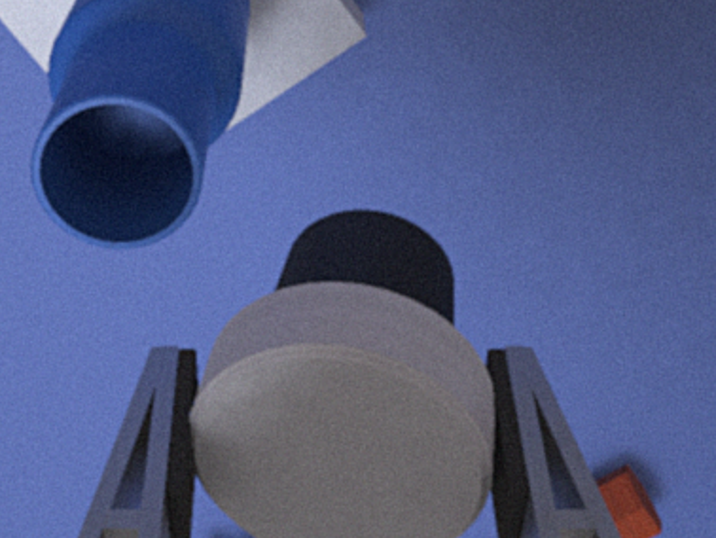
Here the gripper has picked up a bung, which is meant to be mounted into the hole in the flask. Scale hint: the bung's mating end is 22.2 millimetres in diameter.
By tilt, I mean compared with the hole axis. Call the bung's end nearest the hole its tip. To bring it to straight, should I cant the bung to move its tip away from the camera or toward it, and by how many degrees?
Tip away from the camera, 10°
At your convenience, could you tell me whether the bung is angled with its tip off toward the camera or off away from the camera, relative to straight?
Toward
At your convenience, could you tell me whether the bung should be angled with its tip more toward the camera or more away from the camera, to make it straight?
Away
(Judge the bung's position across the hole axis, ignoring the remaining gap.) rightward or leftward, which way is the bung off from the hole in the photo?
rightward
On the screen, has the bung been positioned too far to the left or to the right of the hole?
It has been positioned too far to the right.
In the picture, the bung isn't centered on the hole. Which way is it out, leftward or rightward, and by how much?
Rightward, 35 mm
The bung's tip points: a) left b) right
b
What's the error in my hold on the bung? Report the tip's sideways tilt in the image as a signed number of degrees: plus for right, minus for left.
9°
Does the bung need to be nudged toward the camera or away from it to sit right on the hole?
Away from it
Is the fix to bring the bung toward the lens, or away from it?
Away from the lens, 6 mm.
